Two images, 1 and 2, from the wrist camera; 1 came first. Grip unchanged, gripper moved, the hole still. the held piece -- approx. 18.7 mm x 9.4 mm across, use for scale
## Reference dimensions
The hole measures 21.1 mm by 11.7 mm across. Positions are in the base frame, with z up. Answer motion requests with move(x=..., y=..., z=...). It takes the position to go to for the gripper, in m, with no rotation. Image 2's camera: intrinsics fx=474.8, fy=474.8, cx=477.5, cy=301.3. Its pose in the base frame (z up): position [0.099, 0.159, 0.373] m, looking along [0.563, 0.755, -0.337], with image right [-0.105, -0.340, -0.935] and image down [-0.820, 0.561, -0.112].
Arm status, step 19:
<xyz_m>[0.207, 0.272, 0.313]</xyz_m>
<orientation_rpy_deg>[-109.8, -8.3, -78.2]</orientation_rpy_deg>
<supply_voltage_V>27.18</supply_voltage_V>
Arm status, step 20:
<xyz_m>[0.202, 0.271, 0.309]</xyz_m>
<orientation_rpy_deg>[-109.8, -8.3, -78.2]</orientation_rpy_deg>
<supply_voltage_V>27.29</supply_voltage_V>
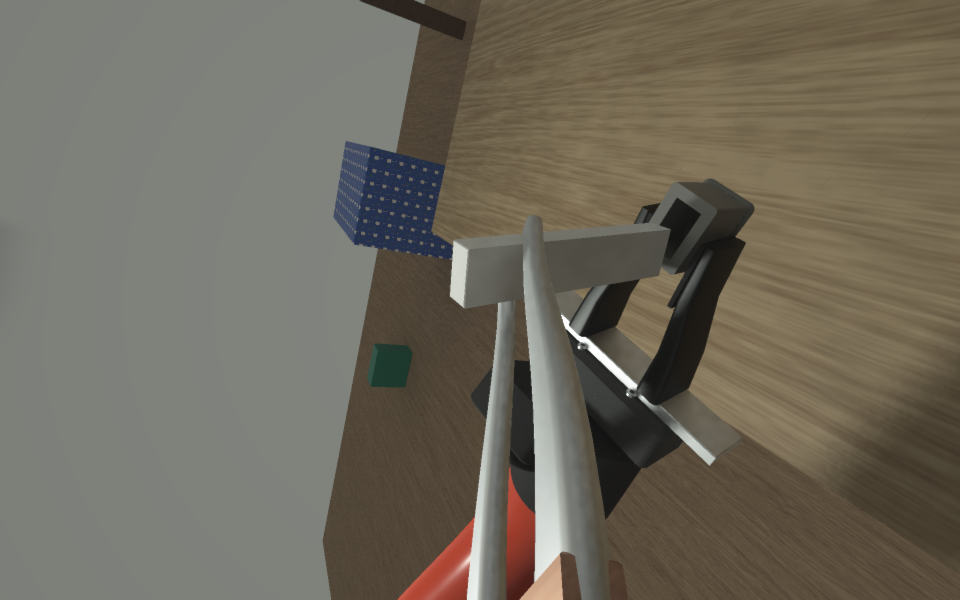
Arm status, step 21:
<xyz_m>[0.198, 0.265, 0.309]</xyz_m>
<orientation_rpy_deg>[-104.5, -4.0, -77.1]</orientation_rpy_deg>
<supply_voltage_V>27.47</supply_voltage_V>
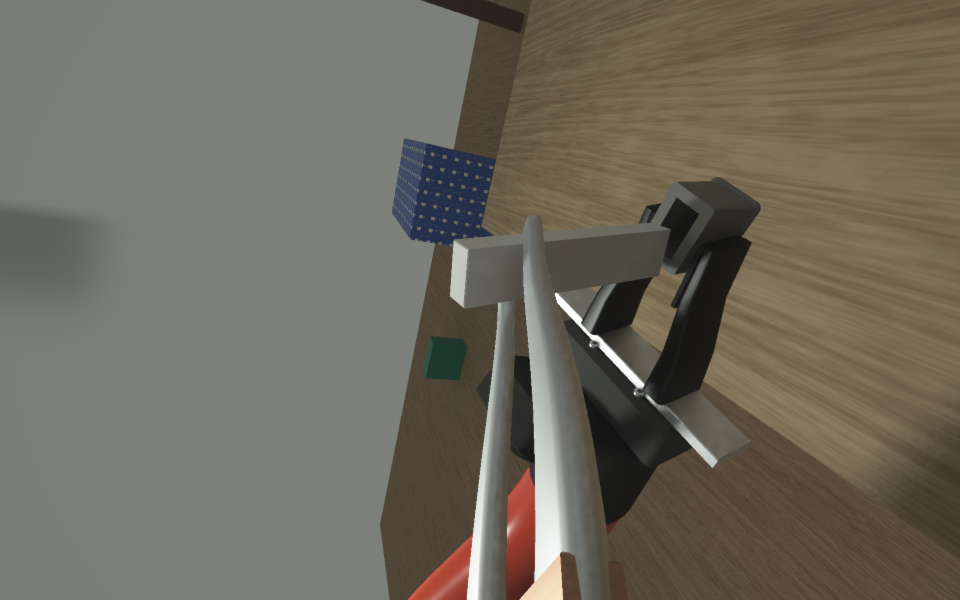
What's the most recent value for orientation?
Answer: [-104.5, -4.0, -77.1]
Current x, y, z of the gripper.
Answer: [0.198, 0.265, 0.309]
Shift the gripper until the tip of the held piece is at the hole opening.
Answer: move(x=0.201, y=0.256, z=0.306)
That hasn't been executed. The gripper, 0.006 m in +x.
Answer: move(x=0.204, y=0.265, z=0.309)
